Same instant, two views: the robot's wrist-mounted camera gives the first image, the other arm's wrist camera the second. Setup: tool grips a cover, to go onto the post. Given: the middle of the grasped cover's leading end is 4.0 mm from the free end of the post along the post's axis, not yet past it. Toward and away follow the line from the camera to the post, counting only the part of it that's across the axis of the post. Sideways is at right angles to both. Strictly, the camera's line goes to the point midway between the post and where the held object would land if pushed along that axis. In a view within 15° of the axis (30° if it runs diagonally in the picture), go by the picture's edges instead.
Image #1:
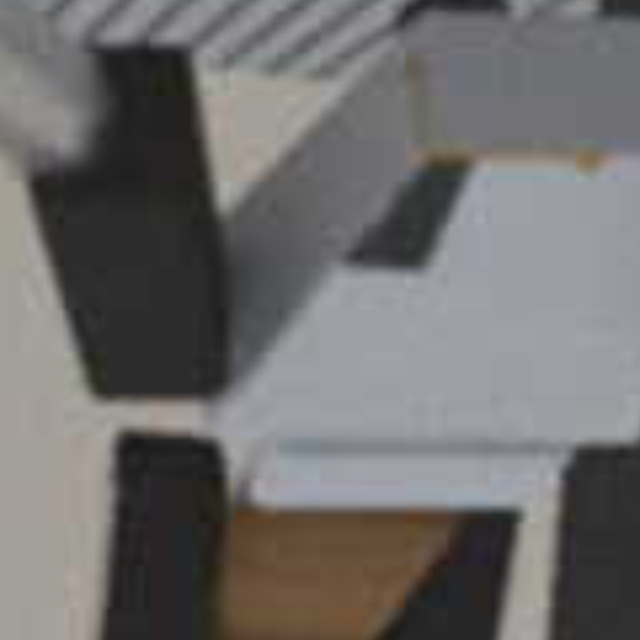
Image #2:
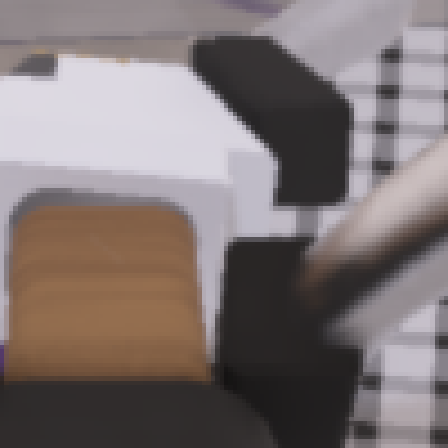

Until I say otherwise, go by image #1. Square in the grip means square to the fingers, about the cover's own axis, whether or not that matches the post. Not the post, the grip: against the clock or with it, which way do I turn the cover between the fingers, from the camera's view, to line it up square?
with
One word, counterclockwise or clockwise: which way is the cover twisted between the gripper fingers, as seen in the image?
counterclockwise
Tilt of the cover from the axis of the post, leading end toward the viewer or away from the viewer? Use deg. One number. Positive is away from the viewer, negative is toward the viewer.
-1
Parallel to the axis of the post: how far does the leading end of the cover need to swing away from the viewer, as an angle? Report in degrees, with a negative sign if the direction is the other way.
1
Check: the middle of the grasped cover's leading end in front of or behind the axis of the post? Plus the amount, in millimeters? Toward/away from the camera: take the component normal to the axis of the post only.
behind, 1.3 mm
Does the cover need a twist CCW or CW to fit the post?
It needs a 5° twist CW.
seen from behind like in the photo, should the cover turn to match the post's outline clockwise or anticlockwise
clockwise
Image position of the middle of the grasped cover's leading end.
[386, 396]
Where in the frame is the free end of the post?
[376, 443]
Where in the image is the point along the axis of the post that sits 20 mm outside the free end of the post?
[444, 320]
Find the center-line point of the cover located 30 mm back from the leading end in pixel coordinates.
[515, 178]
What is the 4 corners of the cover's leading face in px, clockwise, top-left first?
[234, 284], [520, 290], [537, 508], [248, 507]
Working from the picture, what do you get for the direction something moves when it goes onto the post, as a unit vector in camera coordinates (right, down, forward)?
[-0.20, 0.16, 0.97]
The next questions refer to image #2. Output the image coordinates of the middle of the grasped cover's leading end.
[100, 261]
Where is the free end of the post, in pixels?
[103, 261]
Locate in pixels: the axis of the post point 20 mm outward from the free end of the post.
[101, 167]
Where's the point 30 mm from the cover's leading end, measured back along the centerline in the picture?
[106, 133]
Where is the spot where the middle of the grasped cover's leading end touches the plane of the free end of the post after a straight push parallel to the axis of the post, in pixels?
[101, 282]
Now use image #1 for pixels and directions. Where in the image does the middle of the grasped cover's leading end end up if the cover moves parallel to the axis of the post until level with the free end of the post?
[374, 419]
